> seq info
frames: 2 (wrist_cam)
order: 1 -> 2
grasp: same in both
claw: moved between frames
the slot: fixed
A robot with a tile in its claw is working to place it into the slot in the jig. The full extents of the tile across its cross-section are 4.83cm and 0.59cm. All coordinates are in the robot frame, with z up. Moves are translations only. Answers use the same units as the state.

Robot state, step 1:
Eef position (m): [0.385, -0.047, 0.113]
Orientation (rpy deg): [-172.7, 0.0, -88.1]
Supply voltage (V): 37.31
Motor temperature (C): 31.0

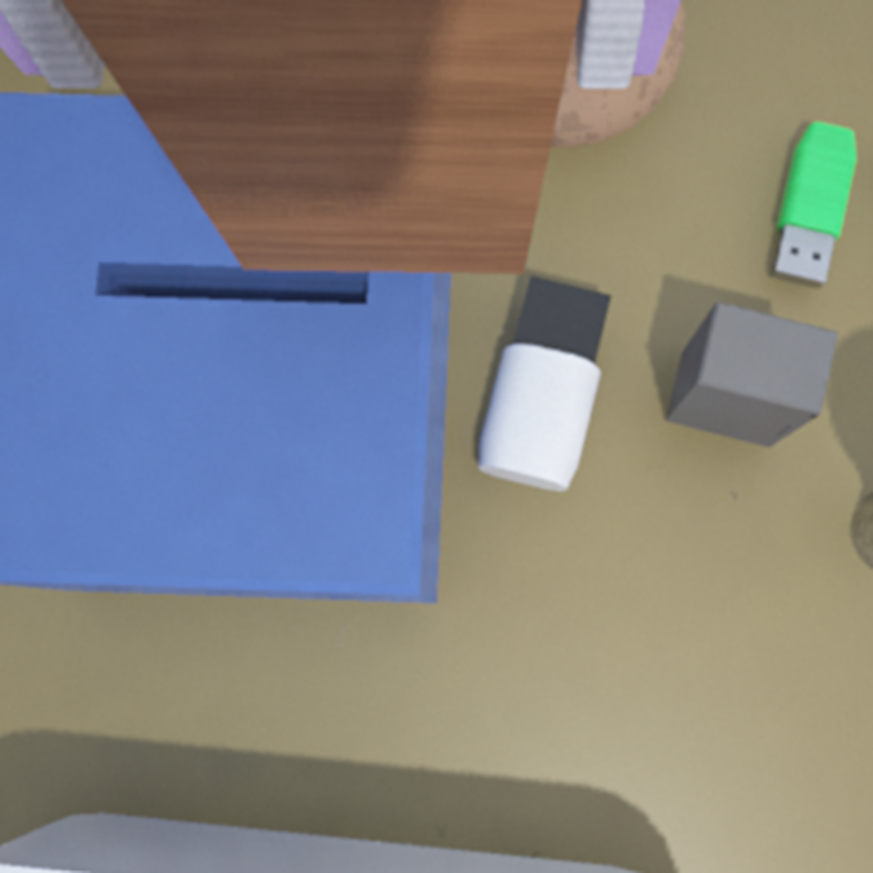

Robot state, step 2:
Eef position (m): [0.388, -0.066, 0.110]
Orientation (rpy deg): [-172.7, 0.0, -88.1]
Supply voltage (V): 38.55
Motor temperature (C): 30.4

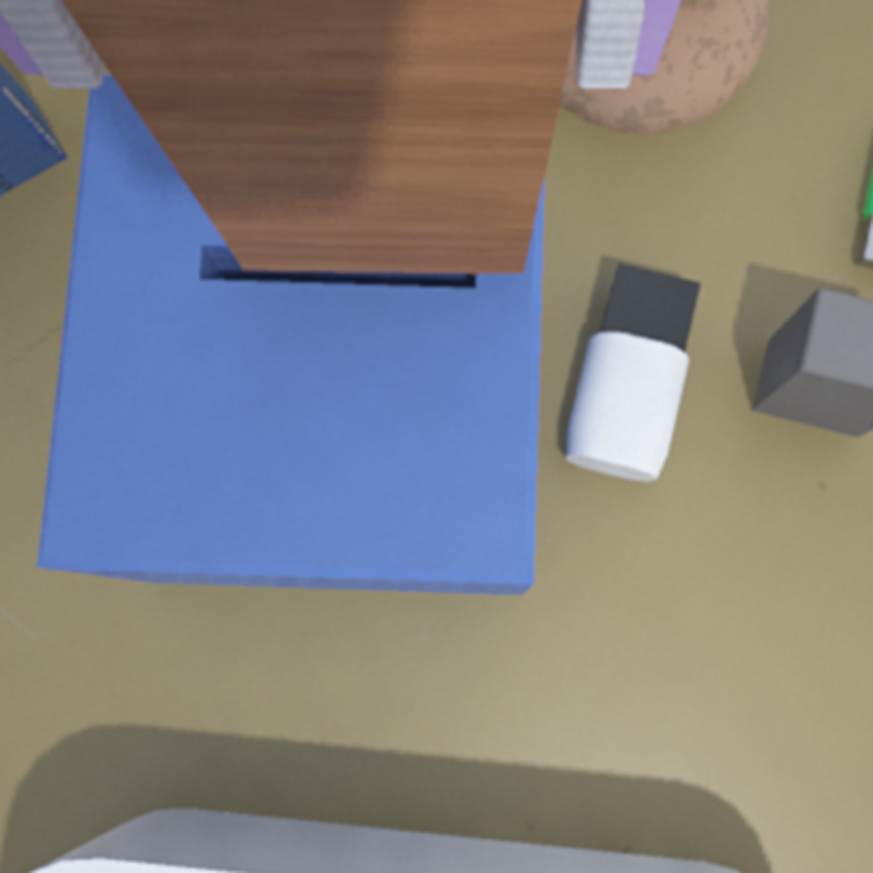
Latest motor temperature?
30.4 C
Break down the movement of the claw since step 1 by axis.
[0.003, -0.019, -0.003]
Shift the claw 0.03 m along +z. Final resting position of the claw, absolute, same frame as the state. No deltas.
[0.388, -0.066, 0.140]
